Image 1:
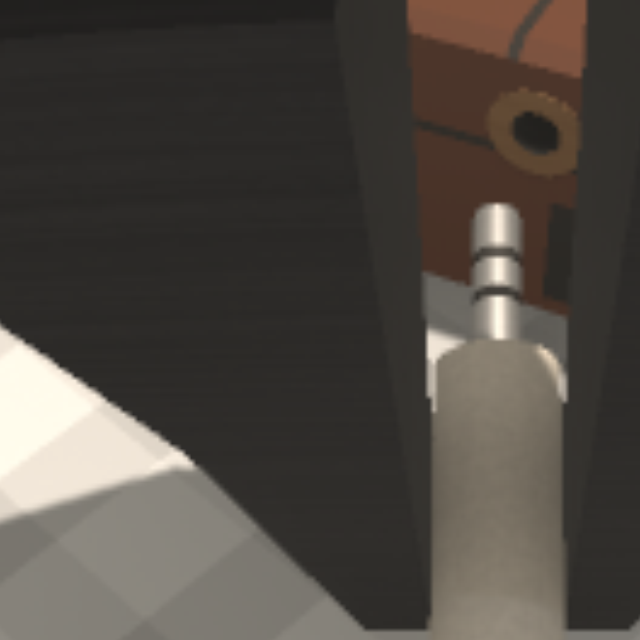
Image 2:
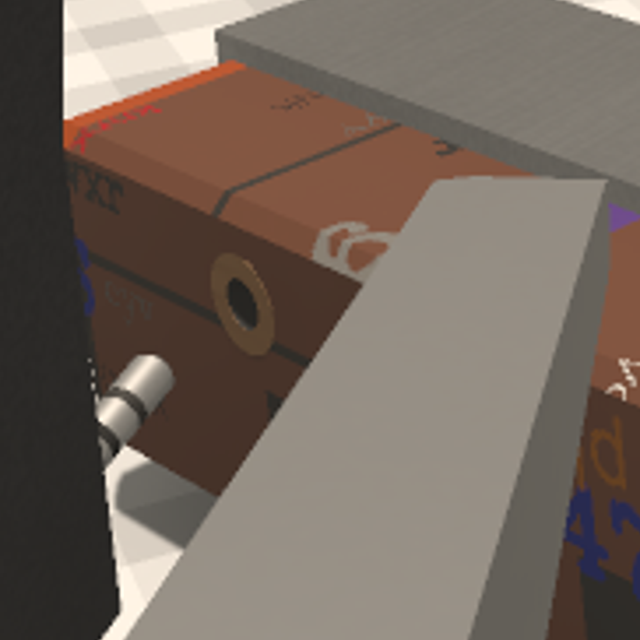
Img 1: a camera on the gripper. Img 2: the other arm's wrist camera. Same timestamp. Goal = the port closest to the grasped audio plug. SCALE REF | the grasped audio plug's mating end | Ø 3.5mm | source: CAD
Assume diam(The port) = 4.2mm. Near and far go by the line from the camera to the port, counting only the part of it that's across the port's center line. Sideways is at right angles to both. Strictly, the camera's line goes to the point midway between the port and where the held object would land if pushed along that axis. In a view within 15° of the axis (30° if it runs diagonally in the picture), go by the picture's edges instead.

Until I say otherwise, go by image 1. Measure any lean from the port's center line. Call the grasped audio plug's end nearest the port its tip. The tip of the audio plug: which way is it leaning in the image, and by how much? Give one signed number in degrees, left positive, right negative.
26°
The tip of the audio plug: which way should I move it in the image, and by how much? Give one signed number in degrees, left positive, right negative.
-26°
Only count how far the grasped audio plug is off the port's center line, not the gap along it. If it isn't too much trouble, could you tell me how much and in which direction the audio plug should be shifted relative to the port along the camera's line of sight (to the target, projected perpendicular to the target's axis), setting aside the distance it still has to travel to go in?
1.9 mm toward the camera
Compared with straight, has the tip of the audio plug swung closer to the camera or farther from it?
closer
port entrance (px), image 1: (536, 133)
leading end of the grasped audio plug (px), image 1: (496, 212)
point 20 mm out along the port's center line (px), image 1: (432, 294)
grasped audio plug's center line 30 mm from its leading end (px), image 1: (497, 575)
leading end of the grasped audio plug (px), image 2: (156, 368)
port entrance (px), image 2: (242, 304)
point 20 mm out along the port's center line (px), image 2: (3, 407)
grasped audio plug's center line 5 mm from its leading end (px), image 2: (119, 413)
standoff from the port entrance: 7.8 mm
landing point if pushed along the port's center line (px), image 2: (245, 329)
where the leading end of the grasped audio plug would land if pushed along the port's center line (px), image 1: (534, 153)
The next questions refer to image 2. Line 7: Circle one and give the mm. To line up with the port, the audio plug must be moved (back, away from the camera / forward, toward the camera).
Forward, toward the camera, 1.0 mm
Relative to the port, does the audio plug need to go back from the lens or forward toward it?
Forward toward the lens, 1.0 mm.
